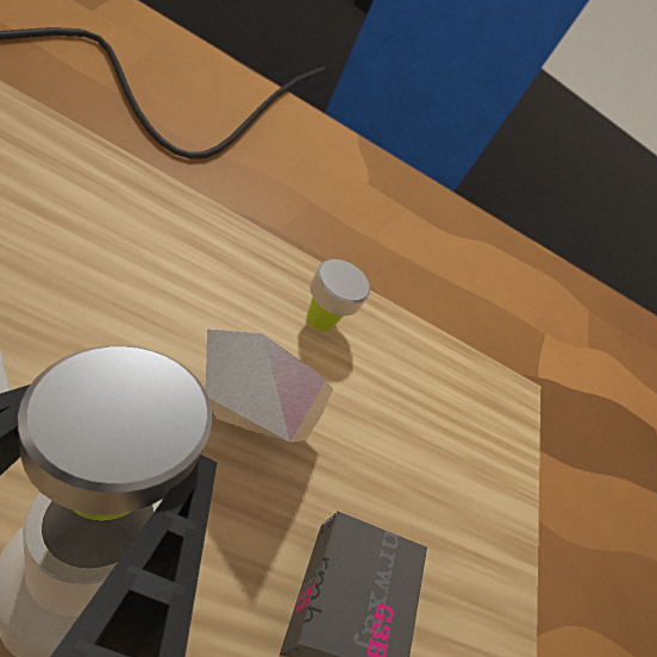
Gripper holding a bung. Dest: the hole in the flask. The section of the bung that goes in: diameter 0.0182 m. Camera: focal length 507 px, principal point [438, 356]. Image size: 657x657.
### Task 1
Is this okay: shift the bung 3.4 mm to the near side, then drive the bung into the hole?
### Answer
Yes. It's already straight, so go ahead.
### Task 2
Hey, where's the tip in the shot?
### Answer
[108, 484]
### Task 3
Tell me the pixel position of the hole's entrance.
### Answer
[100, 519]
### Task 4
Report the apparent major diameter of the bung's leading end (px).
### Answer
87 px
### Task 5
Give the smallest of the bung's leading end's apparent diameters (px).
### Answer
68 px
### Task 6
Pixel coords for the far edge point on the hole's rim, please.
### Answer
[111, 475]
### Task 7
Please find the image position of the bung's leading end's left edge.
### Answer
[64, 481]
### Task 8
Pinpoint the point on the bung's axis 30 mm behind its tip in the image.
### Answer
[124, 411]
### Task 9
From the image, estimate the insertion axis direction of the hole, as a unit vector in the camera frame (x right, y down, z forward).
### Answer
[-0.52, 0.54, 0.66]
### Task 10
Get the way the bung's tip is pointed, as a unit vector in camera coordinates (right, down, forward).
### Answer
[-0.51, 0.54, 0.66]
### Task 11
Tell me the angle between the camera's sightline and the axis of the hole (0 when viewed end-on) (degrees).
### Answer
18°
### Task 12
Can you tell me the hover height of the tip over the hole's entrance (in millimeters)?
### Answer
10.0 mm
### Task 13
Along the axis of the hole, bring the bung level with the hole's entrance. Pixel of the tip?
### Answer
[104, 502]
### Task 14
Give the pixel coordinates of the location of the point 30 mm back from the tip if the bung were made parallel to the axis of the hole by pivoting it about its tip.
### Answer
[125, 411]
